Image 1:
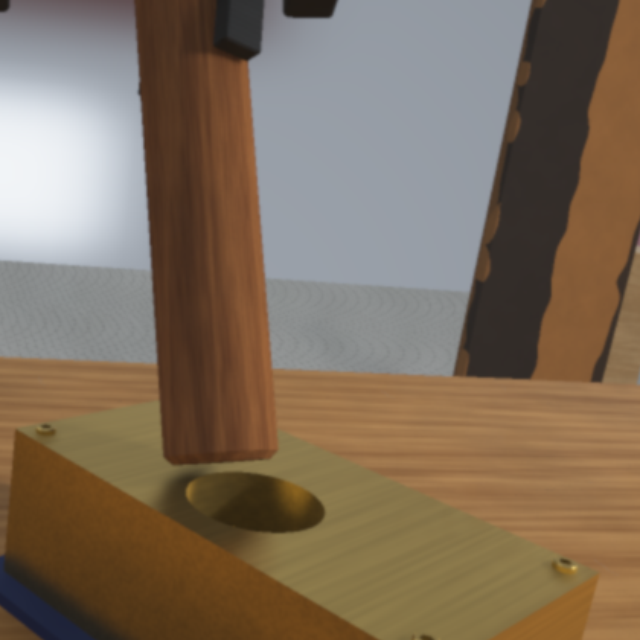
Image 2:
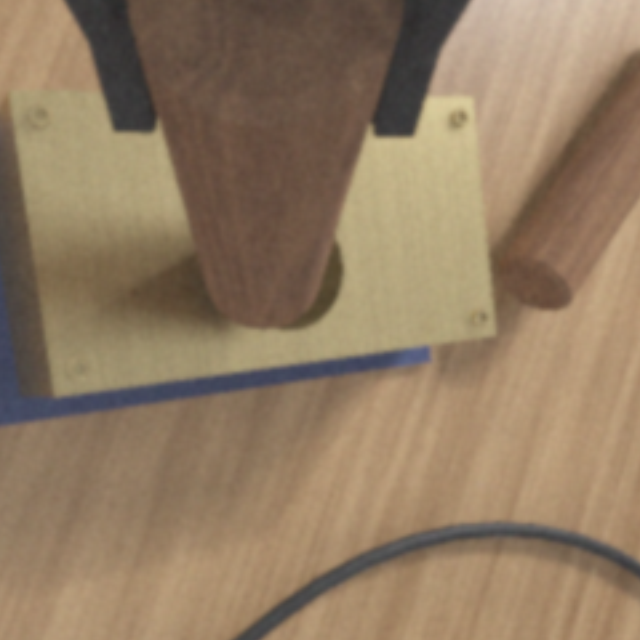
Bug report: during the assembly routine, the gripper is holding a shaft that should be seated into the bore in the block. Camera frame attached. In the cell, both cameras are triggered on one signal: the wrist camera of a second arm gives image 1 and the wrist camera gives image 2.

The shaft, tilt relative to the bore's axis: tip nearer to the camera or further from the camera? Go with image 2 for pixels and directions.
further
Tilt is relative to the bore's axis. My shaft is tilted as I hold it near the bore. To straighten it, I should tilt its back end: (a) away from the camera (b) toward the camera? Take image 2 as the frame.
a
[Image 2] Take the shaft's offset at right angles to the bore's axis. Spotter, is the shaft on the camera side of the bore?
Yes
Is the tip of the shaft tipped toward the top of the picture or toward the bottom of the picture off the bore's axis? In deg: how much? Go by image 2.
down, 12.6°
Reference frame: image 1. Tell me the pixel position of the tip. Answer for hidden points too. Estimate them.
(221, 462)
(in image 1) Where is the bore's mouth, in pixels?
(255, 500)
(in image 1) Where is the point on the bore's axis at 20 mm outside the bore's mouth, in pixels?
(268, 418)
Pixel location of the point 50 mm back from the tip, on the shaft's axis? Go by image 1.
(206, 251)
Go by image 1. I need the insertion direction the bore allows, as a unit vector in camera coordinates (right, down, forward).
[-0.12, 0.95, 0.28]
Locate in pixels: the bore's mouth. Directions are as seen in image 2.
(287, 265)
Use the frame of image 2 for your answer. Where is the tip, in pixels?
(263, 274)
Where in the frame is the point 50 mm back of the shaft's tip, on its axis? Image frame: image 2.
(263, 210)
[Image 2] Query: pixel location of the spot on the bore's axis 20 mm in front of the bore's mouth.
(328, 254)
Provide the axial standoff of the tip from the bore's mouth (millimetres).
6.0 mm
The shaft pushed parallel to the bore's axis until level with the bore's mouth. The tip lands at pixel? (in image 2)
(252, 277)
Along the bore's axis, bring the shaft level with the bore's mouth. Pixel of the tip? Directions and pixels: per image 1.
(217, 486)
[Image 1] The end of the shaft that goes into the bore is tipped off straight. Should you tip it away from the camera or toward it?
away
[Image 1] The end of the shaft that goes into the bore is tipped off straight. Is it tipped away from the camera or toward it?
toward
